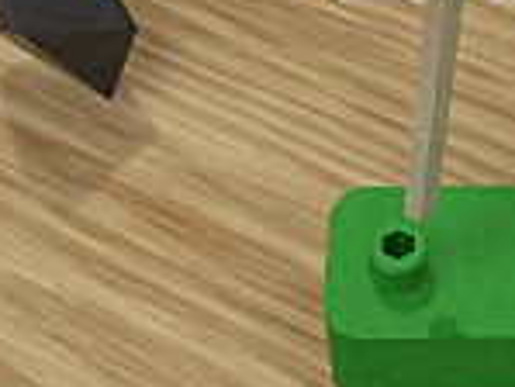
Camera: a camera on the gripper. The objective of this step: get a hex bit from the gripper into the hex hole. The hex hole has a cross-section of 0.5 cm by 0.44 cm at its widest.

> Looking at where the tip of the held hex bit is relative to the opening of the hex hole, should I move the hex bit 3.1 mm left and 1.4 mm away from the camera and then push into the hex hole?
No. Tilt the hex bit's back end 5 degrees left, pivoting on its tip. Then make that move, and push it straight in.
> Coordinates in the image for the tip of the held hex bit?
[420, 209]
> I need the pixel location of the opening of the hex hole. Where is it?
[398, 244]
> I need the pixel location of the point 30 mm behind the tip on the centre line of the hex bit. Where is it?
[438, 51]
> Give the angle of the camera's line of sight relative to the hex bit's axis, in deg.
38 degrees
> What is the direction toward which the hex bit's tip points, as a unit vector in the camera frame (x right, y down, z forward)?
[-0.09, 0.76, 0.64]
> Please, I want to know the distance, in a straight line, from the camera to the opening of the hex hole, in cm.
19.0 cm
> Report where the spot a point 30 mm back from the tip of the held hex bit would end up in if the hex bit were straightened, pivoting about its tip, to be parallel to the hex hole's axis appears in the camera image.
[415, 58]
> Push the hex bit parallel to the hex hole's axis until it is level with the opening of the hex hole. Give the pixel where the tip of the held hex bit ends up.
[421, 252]
